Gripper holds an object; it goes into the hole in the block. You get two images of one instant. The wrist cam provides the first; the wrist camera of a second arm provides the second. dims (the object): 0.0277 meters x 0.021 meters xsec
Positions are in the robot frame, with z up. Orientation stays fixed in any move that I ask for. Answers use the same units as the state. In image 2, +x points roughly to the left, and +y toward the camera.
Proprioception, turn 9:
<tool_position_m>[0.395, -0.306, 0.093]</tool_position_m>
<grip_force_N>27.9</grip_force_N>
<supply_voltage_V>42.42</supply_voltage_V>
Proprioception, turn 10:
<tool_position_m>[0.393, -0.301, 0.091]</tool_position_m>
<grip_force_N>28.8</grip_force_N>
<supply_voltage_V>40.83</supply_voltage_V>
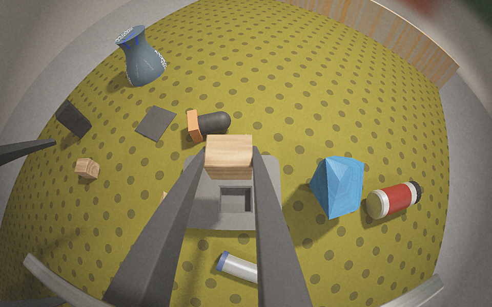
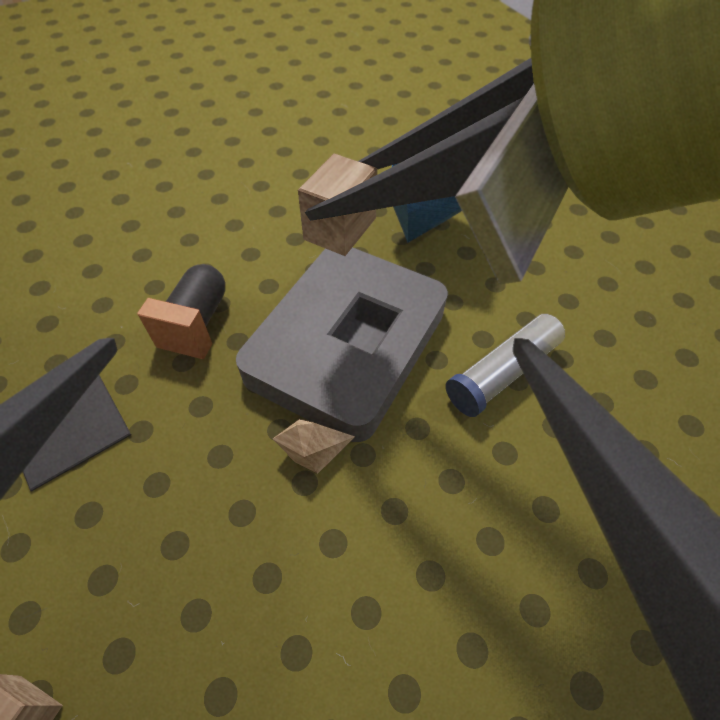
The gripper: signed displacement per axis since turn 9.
[-0.002, 0.005, -0.002]
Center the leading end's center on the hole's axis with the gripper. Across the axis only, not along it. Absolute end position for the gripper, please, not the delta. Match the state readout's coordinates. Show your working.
Now at [0.393, -0.301, 0.091]
Move by [-0.012, 0.007, 0.000]
x: 0.393 - 0.012 = 0.381
y: -0.301 + 0.007 = -0.294
z: 0.091 + 0.000 = 0.091
So: [0.381, -0.294, 0.091]
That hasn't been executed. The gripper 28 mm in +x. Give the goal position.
[0.421, -0.301, 0.091]
